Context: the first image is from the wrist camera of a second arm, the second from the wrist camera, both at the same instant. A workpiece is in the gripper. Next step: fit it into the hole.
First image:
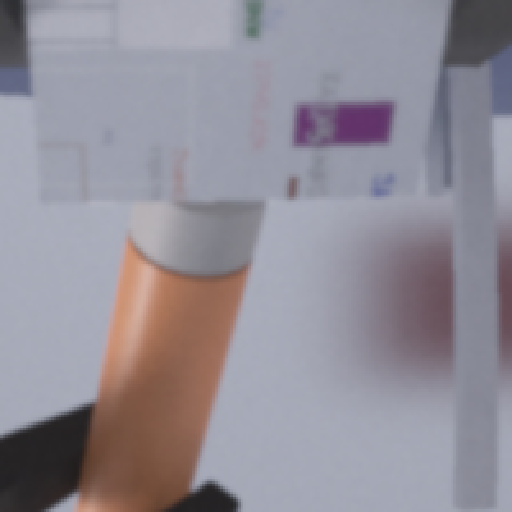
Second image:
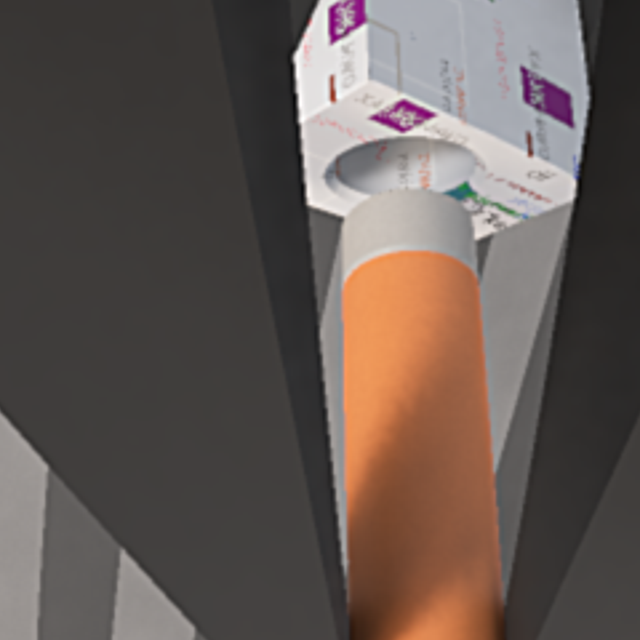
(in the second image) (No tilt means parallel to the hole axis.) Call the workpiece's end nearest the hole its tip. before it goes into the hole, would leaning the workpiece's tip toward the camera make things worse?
no
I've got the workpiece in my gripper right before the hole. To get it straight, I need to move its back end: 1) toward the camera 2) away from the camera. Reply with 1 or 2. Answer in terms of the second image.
2
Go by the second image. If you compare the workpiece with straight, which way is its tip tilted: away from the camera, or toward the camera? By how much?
Away from the camera, 14 degrees
